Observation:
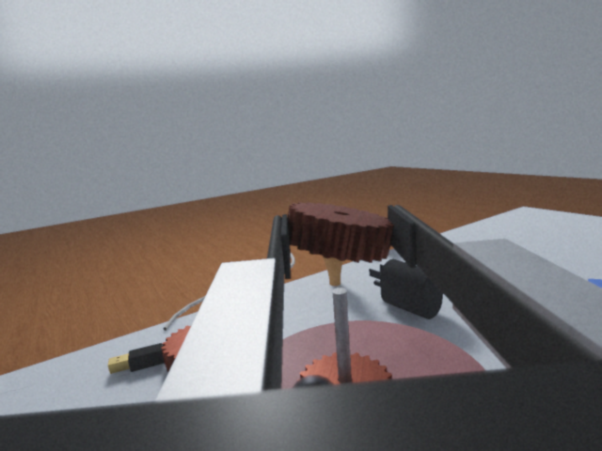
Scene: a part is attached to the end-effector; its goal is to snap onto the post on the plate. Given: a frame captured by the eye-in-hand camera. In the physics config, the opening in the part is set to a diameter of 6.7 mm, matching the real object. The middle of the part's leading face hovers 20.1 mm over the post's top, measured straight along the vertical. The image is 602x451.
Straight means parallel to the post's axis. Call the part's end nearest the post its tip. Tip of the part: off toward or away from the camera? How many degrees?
Toward, 4°
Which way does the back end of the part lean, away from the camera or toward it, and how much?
Away from the camera, 4 degrees.
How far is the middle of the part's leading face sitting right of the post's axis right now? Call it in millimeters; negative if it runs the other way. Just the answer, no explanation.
-0.3
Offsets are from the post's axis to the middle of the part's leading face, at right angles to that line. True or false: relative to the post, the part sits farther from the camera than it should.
True
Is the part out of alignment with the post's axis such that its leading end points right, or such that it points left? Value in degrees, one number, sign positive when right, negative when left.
-13
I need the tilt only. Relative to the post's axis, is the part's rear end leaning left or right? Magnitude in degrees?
right, 13 deg
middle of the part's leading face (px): (336, 245)
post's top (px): (339, 290)
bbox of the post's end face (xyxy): [332, 287, 346, 294]
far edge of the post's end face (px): (339, 287)
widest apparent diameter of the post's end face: 14 px
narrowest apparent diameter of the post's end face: 6 px
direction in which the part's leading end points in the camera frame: [-0.15, 0.97, 0.21]
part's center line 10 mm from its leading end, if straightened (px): (334, 222)
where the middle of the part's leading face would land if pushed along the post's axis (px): (338, 289)
